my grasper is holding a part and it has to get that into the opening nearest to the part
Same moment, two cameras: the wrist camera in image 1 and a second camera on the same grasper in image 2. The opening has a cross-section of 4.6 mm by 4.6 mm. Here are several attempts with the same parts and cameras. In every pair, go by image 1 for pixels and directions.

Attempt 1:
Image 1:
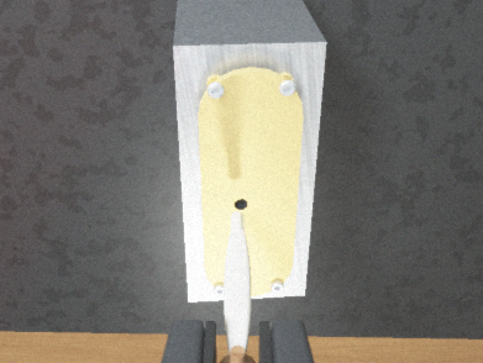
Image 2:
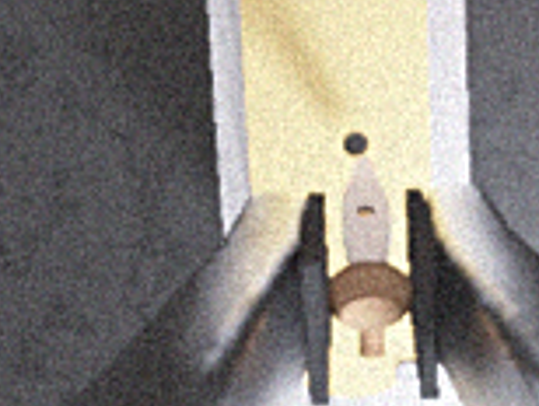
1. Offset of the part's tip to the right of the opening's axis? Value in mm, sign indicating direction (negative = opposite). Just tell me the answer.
-1.6
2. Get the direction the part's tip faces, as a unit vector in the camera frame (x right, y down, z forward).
[0.00, -0.44, 0.90]
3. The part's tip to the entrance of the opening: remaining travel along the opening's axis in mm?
8.5 mm

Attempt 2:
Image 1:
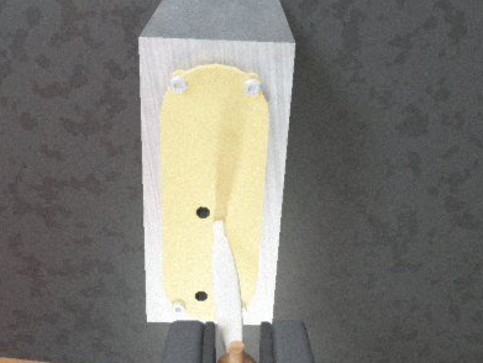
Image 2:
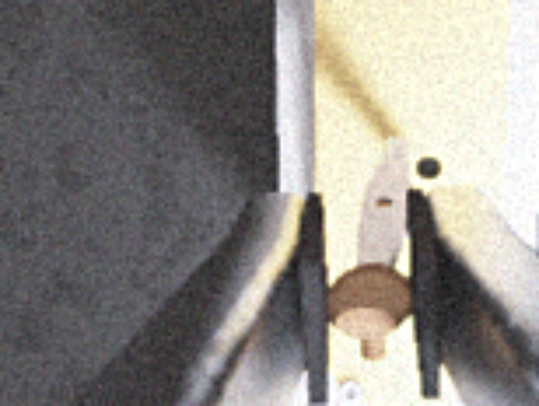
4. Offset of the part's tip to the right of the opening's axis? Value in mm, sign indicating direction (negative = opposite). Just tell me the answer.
5.5
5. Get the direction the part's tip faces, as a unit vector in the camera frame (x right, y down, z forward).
[-0.10, -0.37, 0.92]
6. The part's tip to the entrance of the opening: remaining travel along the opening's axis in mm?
0.9 mm

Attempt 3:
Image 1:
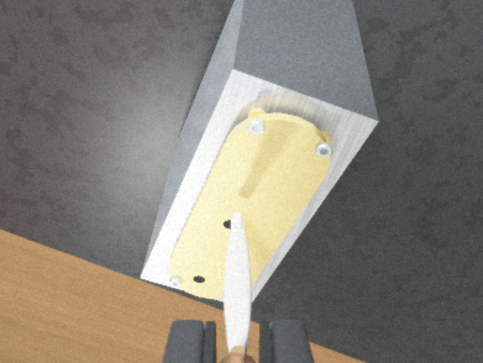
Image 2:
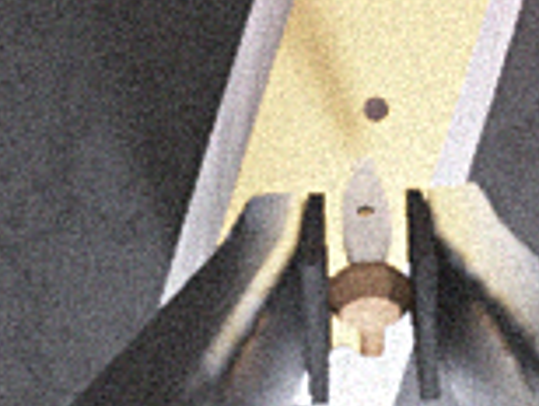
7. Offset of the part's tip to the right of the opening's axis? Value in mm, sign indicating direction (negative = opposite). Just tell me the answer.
2.2
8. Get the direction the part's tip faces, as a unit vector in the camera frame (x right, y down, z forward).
[0.00, -0.44, 0.90]
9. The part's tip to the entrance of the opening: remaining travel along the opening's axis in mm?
4.7 mm

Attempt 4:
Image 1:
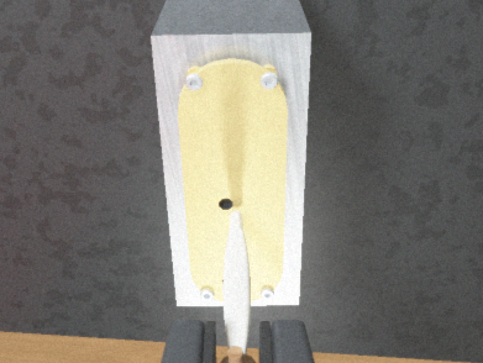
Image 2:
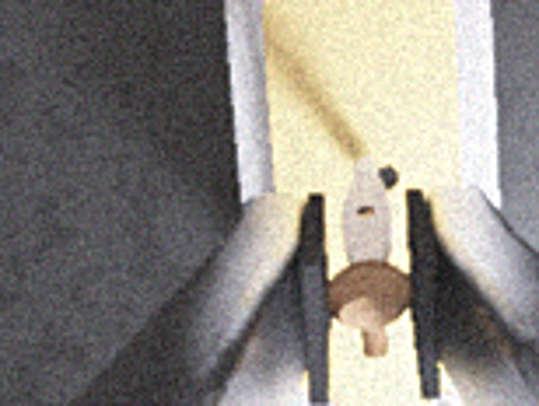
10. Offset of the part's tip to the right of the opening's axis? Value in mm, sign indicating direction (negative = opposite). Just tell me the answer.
3.4
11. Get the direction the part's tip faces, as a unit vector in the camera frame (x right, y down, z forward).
[-0.01, -0.45, 0.89]
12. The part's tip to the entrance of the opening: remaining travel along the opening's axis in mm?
2.8 mm

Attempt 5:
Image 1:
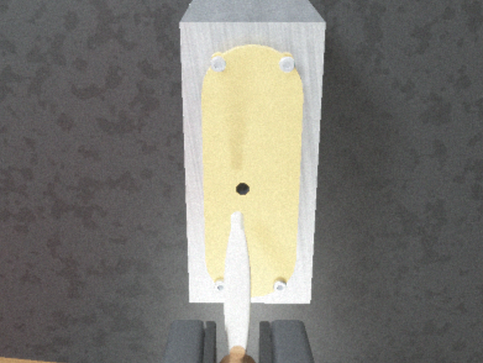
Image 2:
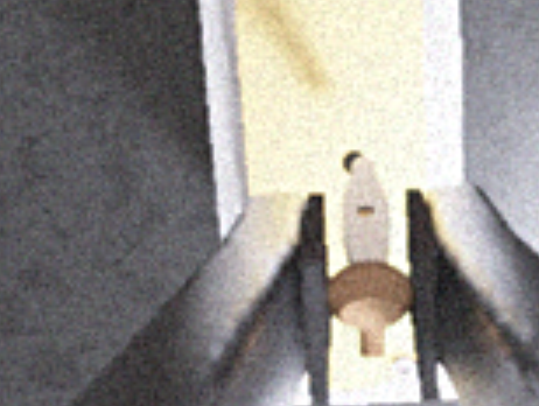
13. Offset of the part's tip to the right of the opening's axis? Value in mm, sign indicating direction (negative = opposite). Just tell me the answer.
-1.6
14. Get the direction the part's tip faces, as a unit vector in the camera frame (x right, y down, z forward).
[0.00, -0.44, 0.90]
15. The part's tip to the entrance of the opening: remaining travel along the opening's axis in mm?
11.2 mm

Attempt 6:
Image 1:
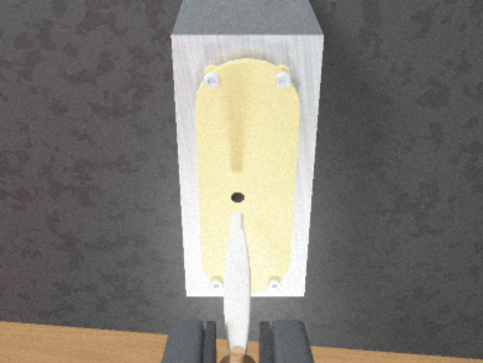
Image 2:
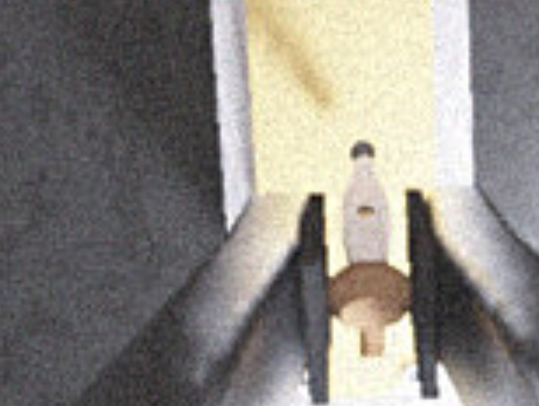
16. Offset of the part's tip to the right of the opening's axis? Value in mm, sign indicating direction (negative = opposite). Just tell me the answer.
0.0
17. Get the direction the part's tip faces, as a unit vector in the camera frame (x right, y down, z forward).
[0.00, -0.44, 0.90]
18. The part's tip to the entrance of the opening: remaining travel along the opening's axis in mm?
9.9 mm
